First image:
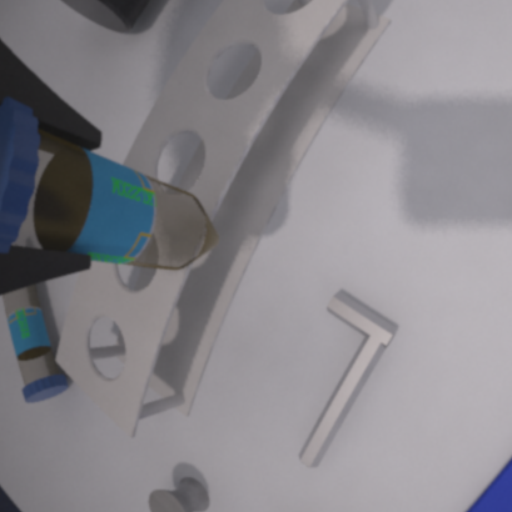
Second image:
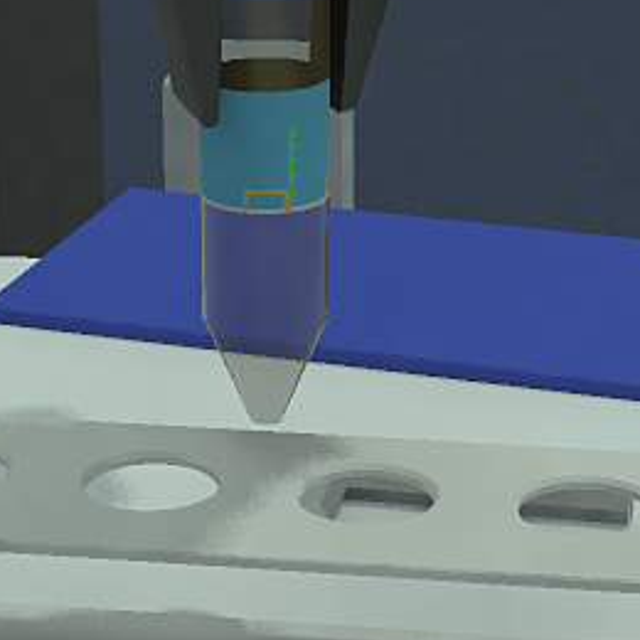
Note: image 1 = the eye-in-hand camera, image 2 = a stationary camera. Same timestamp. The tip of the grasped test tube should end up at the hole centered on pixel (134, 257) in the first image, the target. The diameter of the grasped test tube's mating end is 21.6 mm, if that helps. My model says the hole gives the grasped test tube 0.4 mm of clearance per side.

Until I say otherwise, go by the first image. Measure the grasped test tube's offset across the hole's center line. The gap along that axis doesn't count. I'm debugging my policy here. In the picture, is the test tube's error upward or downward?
Upward

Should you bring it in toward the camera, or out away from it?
Out away from it

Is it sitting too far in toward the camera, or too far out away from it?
Too far in toward the camera

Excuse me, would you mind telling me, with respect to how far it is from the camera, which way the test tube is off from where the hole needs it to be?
Too near the camera
